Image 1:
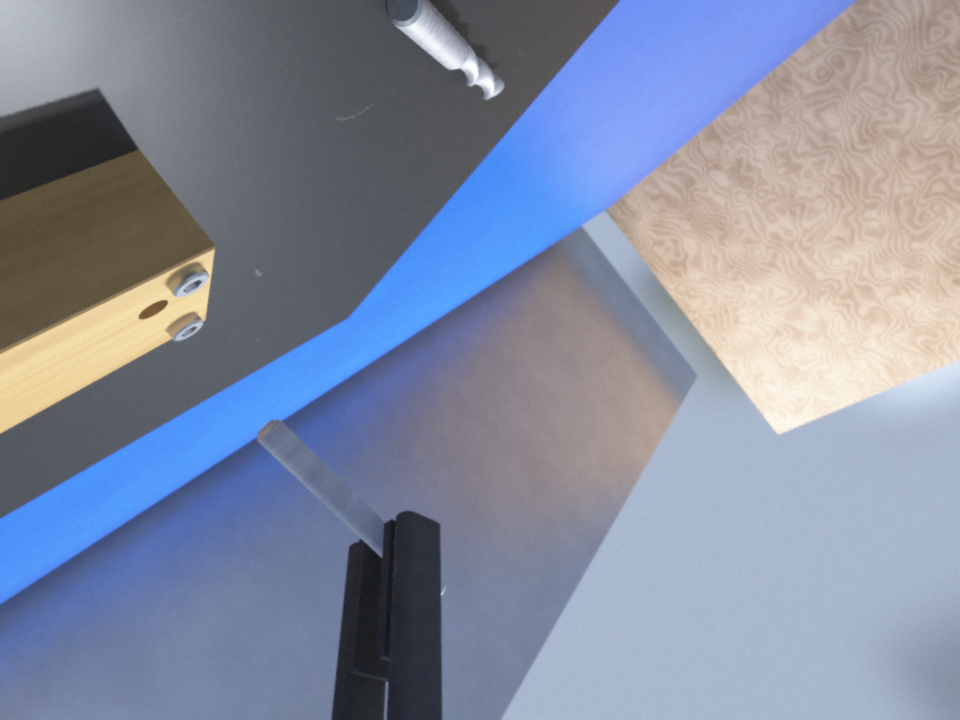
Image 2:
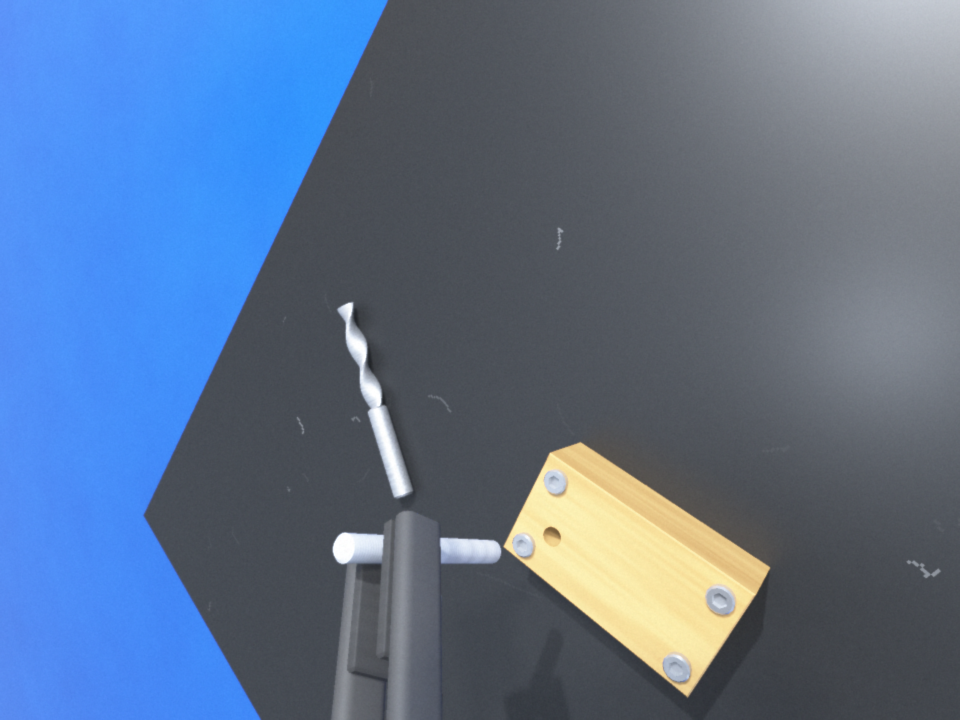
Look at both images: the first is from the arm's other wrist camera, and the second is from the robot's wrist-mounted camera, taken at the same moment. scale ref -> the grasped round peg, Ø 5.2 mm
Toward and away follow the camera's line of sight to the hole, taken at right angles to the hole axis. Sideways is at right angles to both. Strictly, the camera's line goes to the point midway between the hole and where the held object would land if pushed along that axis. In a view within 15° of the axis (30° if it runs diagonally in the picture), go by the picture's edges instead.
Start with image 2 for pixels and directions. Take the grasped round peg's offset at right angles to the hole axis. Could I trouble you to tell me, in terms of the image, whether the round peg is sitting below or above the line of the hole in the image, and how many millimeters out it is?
Above, 3.8 mm

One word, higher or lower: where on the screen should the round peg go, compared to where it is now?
lower

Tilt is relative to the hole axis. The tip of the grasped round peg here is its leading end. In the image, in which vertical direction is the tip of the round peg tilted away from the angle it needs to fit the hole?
Down

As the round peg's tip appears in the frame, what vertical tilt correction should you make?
Tip tilted up
